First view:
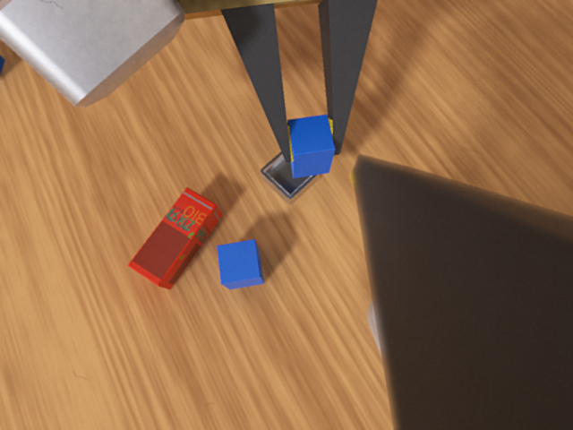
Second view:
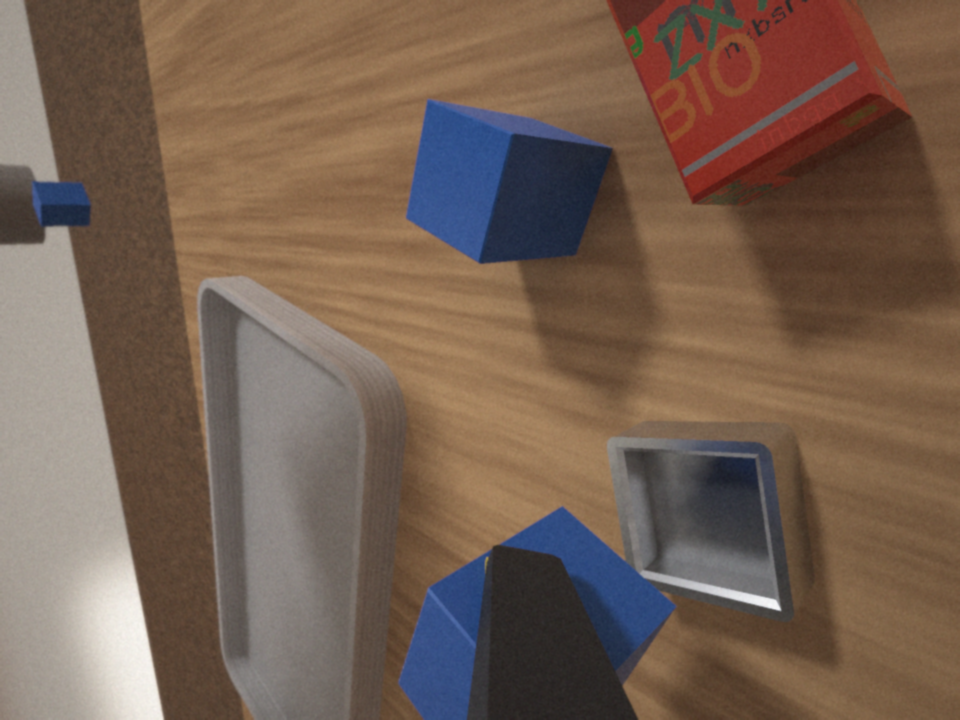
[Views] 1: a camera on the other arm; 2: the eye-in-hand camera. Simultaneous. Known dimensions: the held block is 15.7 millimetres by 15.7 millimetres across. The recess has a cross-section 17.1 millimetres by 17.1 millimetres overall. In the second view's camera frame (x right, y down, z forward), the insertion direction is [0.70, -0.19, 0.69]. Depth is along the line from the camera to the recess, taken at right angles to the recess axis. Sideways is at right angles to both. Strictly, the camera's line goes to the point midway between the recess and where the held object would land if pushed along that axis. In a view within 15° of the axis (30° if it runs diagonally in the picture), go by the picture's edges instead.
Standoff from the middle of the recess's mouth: 13.7 mm
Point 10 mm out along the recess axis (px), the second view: (652, 555)
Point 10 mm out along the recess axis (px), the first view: (290, 161)
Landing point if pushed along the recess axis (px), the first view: (306, 173)
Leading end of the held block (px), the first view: (308, 159)
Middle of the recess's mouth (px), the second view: (691, 521)
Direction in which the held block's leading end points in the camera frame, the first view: [0.00, 0.33, 0.95]
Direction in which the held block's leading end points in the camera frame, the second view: [0.70, -0.19, 0.69]
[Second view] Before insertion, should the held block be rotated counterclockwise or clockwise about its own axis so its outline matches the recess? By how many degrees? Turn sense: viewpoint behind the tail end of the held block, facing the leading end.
Counterclockwise, 35°
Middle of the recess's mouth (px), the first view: (290, 170)
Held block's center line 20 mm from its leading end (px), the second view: (469, 700)
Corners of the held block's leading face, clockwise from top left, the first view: (287, 146), (322, 141), (329, 173), (293, 178)
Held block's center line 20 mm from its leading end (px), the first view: (310, 135)
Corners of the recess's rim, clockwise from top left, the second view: (620, 452), (752, 459), (773, 603), (640, 572)
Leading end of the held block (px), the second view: (591, 596)
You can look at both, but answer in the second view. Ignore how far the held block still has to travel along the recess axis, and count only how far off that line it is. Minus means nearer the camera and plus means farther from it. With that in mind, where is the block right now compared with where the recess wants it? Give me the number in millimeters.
+7.9 mm
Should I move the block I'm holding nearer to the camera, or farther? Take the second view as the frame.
I should move it nearer.
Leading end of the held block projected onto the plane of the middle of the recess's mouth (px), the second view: (649, 547)
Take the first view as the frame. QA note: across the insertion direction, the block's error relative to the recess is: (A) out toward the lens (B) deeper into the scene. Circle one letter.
A
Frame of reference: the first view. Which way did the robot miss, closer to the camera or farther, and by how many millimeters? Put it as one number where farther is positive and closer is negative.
-1.0 mm
